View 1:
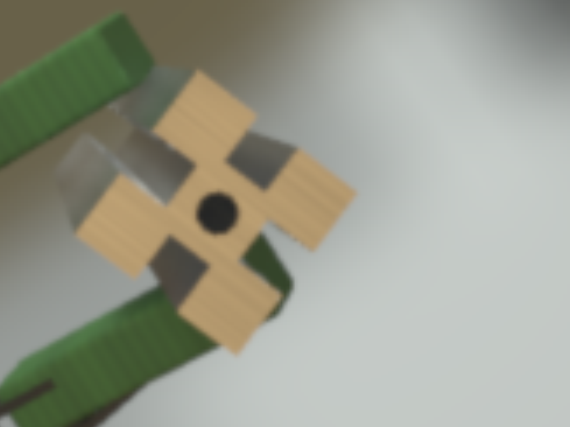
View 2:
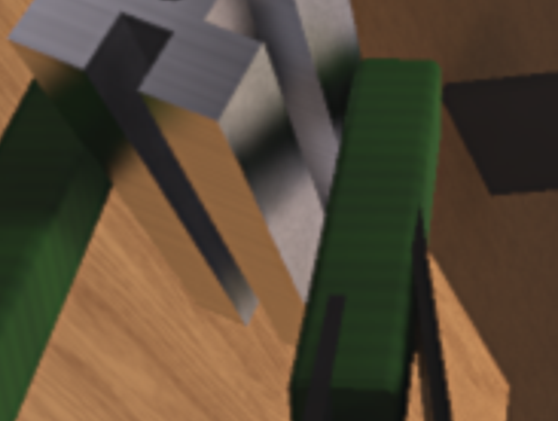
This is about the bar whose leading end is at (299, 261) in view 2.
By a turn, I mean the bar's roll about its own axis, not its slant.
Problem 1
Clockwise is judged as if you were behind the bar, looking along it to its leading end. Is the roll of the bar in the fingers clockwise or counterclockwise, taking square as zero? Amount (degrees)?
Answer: Clockwise, 20°
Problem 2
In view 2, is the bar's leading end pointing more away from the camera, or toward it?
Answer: Away
